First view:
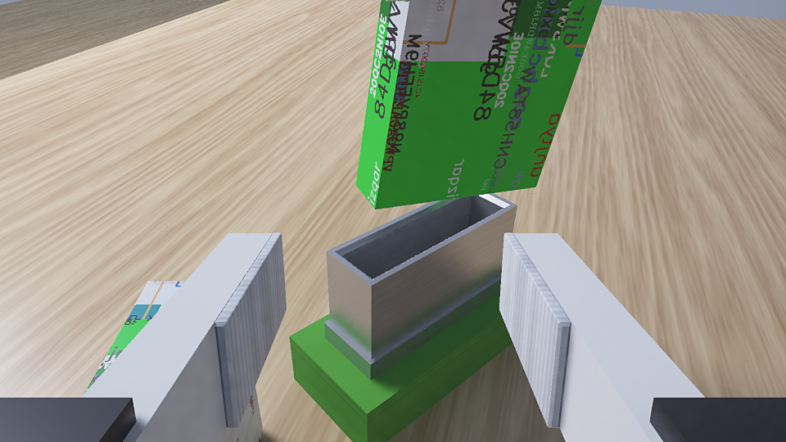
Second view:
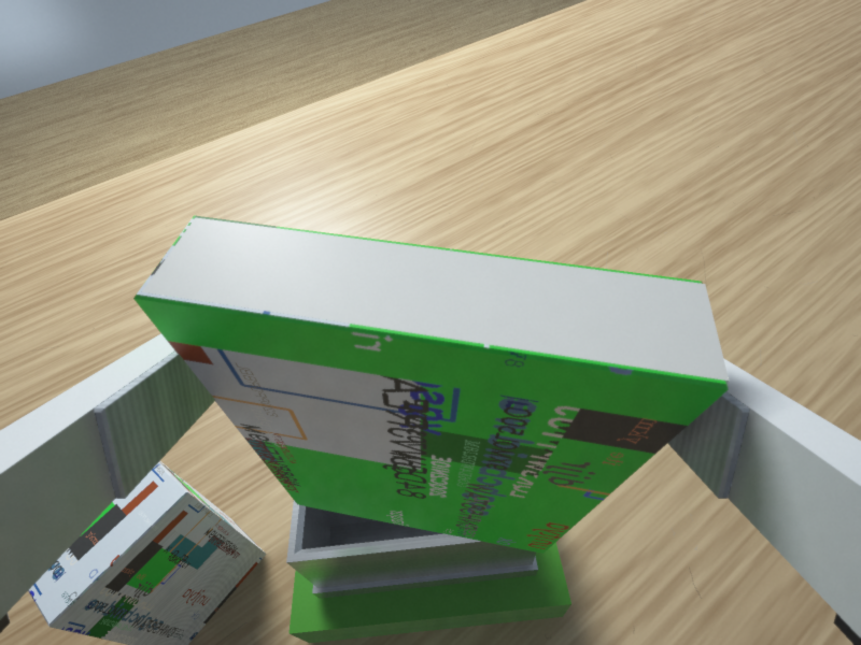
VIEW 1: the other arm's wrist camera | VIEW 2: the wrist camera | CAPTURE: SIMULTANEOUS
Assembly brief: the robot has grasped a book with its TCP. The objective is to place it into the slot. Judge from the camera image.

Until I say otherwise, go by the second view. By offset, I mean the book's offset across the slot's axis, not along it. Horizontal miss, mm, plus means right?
5 mm
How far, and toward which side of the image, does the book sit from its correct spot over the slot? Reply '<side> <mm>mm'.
right 5mm
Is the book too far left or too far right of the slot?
right
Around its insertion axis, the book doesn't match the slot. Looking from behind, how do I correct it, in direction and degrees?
Counter-clockwise by 14.9°
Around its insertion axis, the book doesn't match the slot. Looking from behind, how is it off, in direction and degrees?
Clockwise by 14.9°
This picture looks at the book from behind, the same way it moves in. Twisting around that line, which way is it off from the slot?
Clockwise.
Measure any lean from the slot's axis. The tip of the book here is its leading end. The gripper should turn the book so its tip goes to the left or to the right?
So the tip goes to the right.
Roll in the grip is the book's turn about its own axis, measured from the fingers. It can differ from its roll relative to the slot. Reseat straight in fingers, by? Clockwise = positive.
-10.5°
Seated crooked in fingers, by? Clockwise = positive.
+10.5°
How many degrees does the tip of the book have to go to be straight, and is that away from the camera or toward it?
6.5°, toward the camera
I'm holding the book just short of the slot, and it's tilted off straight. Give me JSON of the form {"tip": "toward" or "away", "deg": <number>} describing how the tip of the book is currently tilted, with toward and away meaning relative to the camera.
{"tip": "away", "deg": 6.5}
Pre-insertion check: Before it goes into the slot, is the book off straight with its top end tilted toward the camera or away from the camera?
Its top end is tilted 6.5° toward the camera.
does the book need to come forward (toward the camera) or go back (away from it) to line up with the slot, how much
back, 7 mm
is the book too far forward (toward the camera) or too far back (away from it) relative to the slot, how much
too far forward, 7 mm
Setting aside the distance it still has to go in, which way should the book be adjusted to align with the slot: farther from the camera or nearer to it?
Farther
